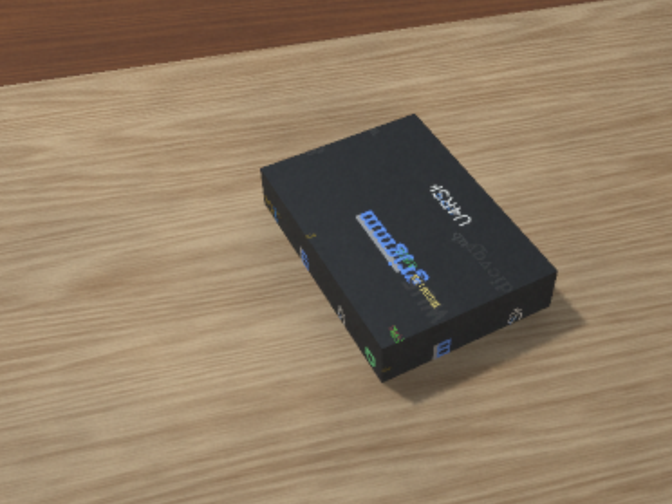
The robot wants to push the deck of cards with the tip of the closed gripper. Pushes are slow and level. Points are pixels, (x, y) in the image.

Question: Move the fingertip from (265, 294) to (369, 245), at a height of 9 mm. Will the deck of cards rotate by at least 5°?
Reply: No
